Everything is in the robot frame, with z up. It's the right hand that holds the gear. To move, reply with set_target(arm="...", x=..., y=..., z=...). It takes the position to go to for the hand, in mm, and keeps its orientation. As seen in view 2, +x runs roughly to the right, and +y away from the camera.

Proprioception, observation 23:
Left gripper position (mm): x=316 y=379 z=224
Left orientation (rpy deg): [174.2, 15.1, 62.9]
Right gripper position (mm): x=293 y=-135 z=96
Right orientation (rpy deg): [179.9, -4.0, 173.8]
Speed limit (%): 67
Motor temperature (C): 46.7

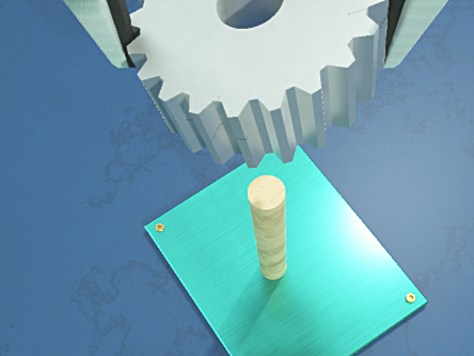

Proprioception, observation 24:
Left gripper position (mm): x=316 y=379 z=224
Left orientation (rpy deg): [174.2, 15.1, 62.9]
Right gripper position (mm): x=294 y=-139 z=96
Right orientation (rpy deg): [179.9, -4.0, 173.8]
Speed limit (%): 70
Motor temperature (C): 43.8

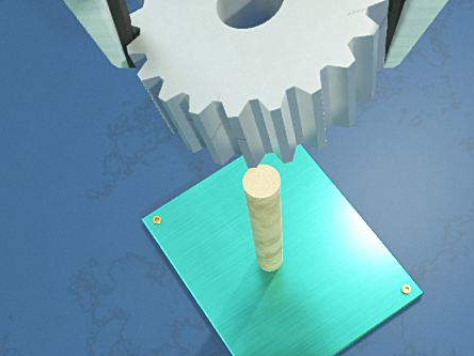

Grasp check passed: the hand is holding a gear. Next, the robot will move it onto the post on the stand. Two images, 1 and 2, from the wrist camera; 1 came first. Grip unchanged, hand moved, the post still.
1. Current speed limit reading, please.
70%

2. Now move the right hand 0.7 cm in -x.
set_target(arm="right", x=287, y=-139, z=96)

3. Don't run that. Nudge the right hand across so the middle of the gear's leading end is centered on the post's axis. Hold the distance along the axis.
set_target(arm="right", x=290, y=-140, z=96)
